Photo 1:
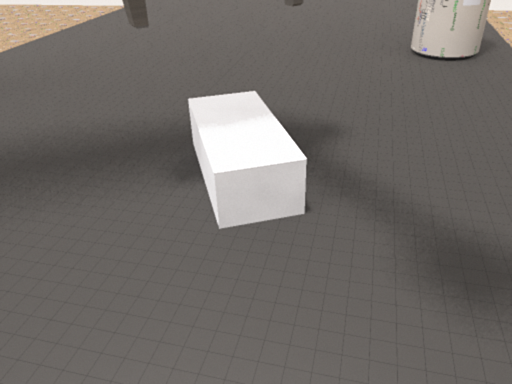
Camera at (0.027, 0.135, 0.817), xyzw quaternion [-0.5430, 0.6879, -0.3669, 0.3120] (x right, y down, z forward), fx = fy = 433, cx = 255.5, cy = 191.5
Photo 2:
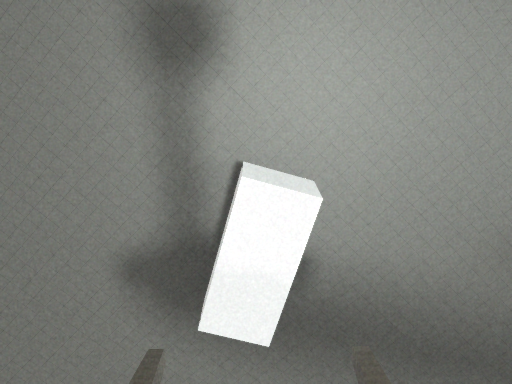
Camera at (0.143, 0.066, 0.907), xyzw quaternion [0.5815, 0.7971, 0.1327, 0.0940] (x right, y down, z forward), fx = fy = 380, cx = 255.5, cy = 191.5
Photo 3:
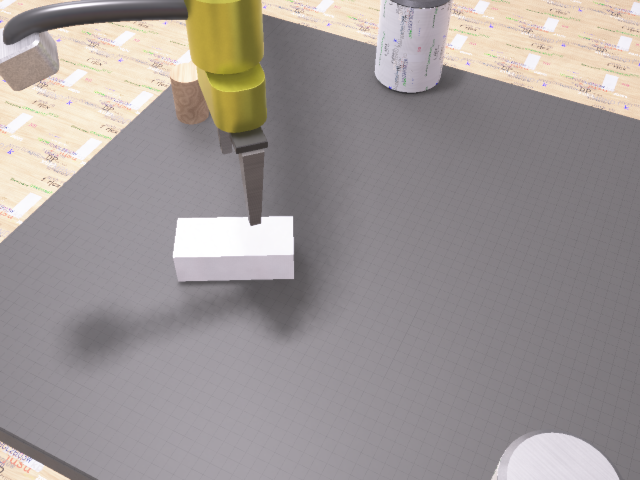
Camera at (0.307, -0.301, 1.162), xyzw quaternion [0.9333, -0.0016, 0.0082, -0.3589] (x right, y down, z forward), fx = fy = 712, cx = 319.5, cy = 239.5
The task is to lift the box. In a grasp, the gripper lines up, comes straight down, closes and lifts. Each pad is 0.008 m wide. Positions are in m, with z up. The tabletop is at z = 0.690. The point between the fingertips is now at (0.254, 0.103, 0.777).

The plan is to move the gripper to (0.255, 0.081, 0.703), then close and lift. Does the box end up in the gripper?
No.

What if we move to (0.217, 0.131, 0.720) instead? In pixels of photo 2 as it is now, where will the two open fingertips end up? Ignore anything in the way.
(254, 239) and (400, 237)

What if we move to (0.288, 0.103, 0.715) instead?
(174, 324) and (305, 322)
